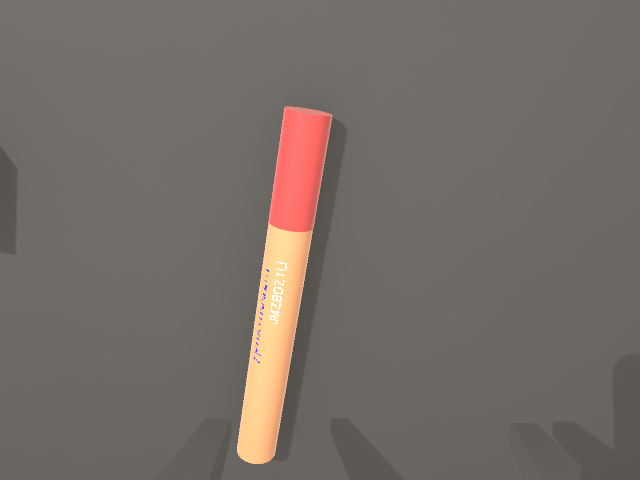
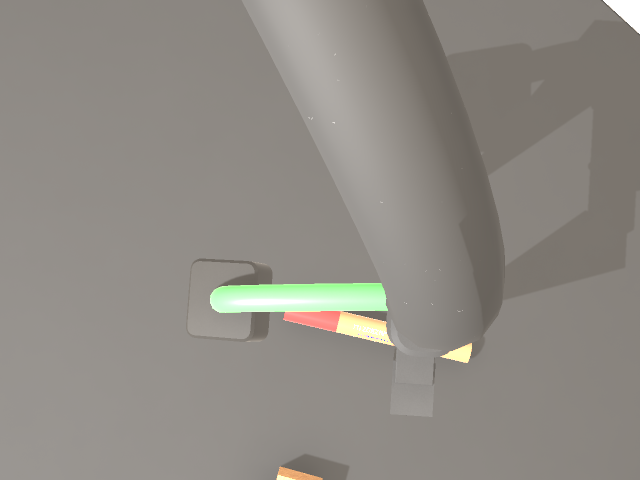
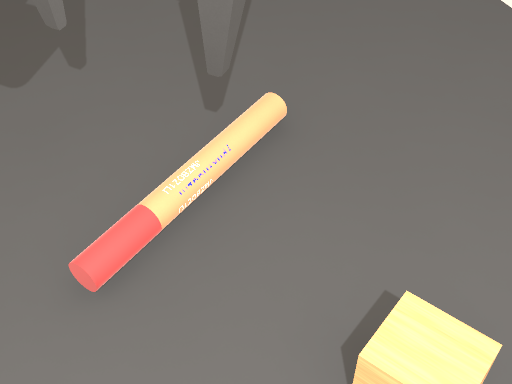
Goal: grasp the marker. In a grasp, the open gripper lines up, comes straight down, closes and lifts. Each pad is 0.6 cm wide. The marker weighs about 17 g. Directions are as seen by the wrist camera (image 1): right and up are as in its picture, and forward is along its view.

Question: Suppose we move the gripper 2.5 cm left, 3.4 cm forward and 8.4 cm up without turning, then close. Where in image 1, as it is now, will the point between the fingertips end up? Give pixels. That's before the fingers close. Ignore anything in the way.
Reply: (287, 147)

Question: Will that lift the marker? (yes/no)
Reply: yes

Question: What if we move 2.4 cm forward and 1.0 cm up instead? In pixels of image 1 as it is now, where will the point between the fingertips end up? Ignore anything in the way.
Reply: (362, 370)
